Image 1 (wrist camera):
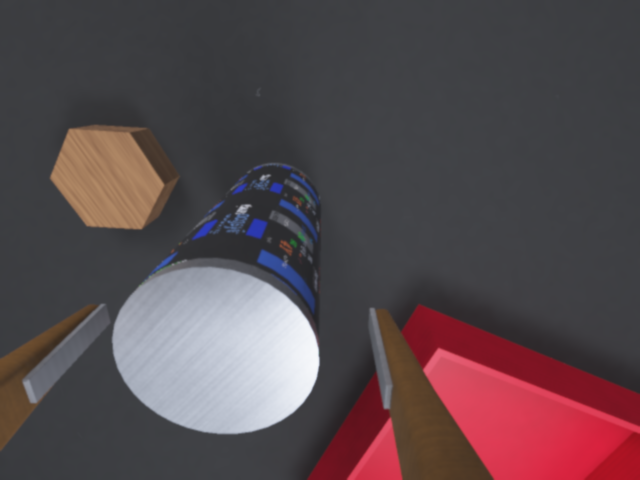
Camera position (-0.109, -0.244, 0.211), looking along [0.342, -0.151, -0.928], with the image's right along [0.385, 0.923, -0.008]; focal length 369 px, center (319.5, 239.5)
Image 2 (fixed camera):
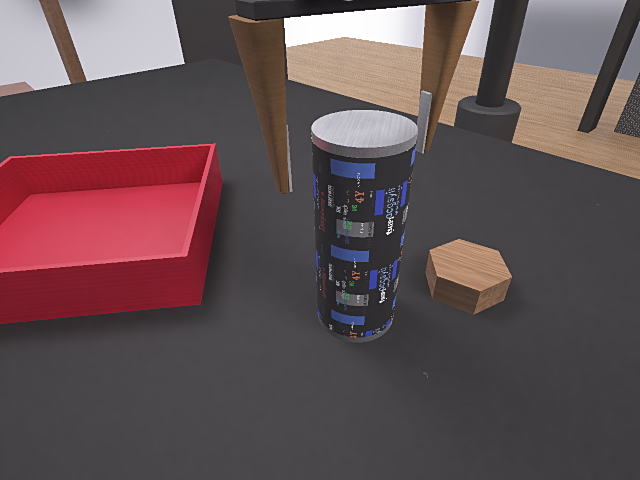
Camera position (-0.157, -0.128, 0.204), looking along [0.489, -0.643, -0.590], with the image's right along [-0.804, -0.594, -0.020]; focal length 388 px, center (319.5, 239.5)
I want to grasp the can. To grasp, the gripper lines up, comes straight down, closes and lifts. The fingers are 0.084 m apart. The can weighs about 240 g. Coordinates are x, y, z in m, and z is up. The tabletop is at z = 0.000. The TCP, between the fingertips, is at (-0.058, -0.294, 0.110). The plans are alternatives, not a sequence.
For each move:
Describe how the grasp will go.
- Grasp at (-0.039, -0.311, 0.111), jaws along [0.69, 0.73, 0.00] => It slips out as the fingers close.
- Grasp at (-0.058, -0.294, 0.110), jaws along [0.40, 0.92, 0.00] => It's held firmly, and lifts cleanly.
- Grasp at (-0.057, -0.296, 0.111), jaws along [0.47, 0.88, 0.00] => It's held firmly, and lifts cleanly.
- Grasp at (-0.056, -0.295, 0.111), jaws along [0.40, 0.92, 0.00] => It's held firmly, and lifts cleanly.
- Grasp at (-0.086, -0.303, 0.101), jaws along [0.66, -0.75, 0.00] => It slips out as the fingers close.
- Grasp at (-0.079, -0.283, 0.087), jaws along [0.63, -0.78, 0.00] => A finger hits the can on the way in.
